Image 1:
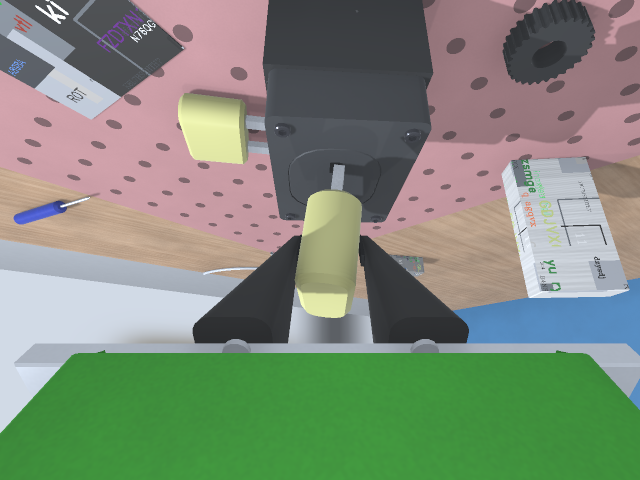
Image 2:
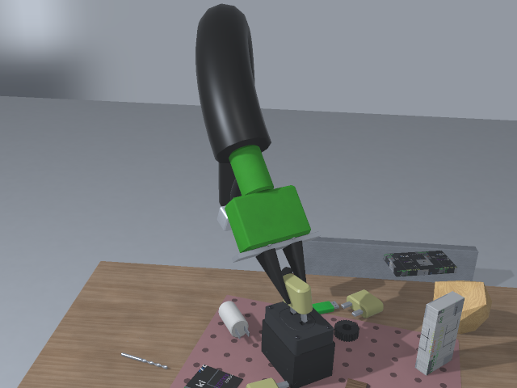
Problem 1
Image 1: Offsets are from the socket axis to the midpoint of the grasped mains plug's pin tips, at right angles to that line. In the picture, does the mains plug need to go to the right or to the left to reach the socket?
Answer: It needs to go to the left.
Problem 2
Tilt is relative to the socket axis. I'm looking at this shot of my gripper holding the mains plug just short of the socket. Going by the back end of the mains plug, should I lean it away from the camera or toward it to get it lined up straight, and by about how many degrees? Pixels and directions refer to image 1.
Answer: Away from the camera, 5°
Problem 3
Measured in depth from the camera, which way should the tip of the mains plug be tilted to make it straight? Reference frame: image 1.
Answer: Toward the camera
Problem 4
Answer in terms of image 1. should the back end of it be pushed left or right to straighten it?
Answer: right
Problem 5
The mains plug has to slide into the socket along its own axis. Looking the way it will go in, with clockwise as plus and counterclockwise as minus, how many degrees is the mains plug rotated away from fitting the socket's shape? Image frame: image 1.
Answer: -4°
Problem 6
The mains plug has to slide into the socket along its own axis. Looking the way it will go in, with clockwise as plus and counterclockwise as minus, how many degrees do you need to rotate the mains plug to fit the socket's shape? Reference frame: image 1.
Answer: +4°
